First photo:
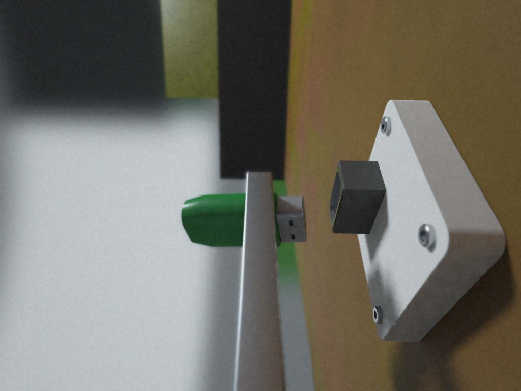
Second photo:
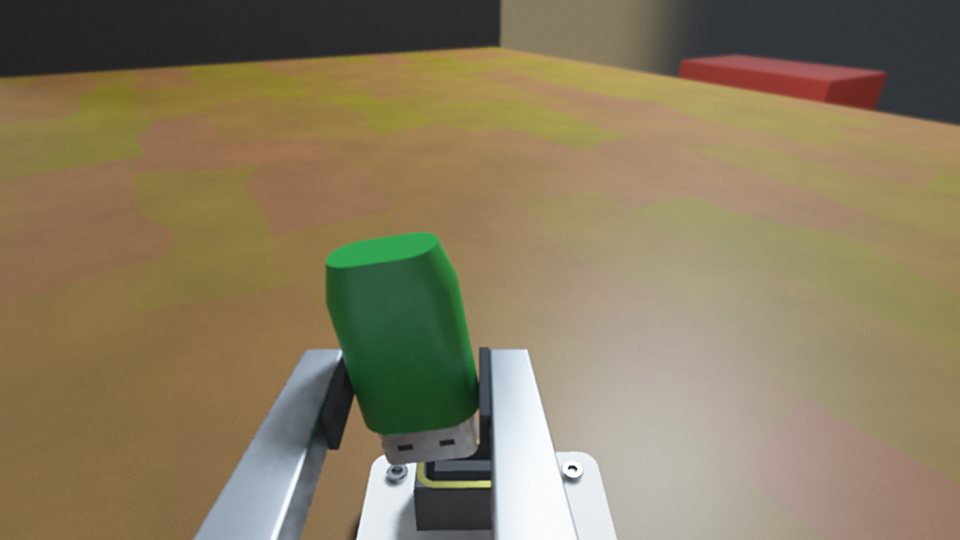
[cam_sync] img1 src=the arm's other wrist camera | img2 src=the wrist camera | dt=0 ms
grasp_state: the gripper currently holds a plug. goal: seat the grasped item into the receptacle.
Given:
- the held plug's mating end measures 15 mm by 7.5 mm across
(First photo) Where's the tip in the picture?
(304, 219)

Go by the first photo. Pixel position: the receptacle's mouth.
(335, 197)

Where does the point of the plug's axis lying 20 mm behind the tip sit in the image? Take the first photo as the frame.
(238, 220)

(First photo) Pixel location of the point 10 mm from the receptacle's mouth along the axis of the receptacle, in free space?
(300, 196)

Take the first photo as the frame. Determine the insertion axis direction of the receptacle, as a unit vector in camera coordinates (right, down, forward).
[1.00, 0.03, -0.03]

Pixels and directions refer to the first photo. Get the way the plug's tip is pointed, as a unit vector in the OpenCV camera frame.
[0.98, -0.03, -0.19]

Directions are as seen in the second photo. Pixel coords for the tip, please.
(432, 445)

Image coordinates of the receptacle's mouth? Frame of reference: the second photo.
(468, 462)

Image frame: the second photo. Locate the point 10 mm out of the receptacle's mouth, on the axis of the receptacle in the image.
(467, 420)

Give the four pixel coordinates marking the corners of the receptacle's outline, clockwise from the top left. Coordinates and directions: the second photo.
(425, 444), (511, 444), (514, 481), (422, 482)

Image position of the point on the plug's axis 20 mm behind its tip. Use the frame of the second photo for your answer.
(406, 343)

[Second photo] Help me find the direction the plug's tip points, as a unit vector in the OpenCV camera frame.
[0.16, 0.90, 0.42]

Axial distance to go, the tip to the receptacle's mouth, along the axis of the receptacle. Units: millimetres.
8 mm

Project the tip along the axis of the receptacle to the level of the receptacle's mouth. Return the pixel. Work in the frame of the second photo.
(435, 480)

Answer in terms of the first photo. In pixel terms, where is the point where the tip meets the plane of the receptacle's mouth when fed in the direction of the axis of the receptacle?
(333, 220)

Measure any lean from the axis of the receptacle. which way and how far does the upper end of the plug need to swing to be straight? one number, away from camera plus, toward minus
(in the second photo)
-4.1°

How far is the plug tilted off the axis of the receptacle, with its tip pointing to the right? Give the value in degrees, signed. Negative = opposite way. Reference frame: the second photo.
8.8

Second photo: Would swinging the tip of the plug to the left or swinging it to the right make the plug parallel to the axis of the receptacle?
left

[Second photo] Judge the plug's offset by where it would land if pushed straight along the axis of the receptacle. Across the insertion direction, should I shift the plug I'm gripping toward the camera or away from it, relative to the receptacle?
I should shift it away from the camera.

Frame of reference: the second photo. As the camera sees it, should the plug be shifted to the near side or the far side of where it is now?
the far side
